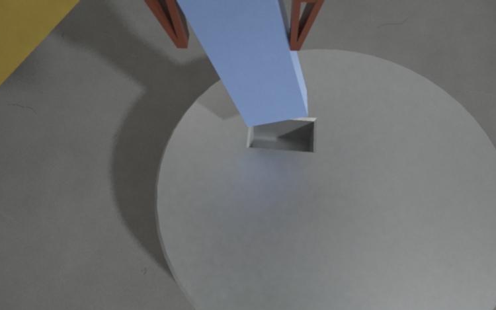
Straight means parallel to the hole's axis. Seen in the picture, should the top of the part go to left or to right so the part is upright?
right

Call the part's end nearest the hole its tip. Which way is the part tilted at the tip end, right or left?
Right

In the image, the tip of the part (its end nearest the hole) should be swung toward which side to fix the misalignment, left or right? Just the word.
left

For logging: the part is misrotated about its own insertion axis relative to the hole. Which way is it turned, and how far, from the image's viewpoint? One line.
counterclockwise 4 degrees

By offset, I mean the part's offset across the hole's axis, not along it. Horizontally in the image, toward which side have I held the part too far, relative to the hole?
The left.

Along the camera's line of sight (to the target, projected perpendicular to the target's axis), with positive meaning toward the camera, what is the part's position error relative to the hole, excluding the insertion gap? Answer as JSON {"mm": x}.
{"mm": -1}

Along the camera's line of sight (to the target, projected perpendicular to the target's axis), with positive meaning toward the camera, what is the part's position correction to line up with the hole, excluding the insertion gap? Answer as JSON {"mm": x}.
{"mm": 1}

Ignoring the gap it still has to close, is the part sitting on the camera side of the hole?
No
